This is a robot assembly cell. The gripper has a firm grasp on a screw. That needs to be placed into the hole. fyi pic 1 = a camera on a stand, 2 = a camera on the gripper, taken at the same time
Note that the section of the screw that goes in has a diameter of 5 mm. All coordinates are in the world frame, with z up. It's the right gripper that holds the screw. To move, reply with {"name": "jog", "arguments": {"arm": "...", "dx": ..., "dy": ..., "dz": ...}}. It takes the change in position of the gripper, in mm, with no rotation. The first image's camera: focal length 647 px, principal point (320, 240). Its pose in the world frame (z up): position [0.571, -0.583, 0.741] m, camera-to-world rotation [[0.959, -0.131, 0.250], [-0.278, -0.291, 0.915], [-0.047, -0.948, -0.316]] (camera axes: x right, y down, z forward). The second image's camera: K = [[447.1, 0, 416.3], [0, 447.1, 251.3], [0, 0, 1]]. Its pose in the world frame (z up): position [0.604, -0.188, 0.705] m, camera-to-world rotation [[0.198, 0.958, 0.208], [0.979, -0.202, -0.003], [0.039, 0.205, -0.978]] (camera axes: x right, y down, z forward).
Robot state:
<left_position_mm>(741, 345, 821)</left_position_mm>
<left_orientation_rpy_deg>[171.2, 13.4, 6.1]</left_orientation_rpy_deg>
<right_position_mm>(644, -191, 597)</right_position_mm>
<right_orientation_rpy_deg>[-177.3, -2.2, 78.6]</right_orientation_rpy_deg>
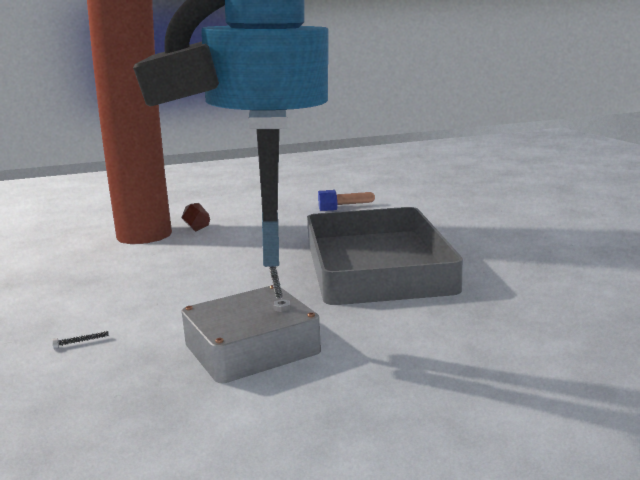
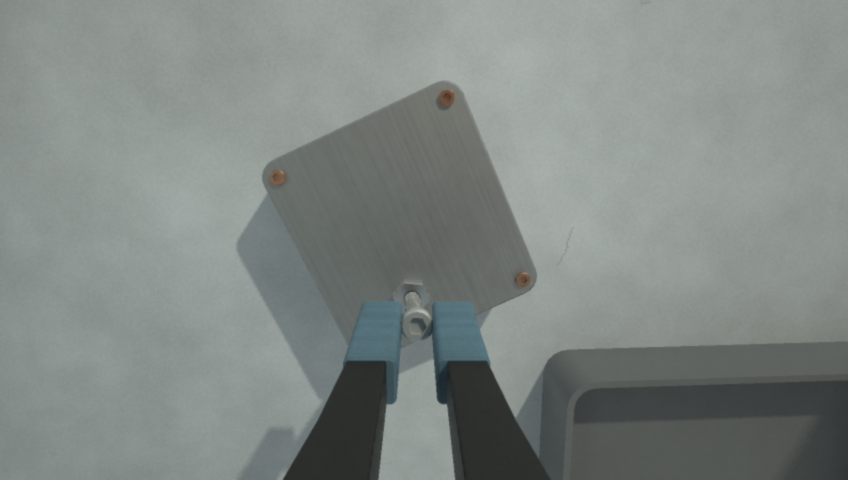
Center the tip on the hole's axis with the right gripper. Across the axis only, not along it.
{"name": "jog", "arguments": {"arm": "right", "dx": 1, "dy": 0, "dz": 0}}
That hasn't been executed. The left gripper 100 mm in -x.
{"name": "jog", "arguments": {"arm": "left", "dx": -100, "dy": 0, "dz": 0}}
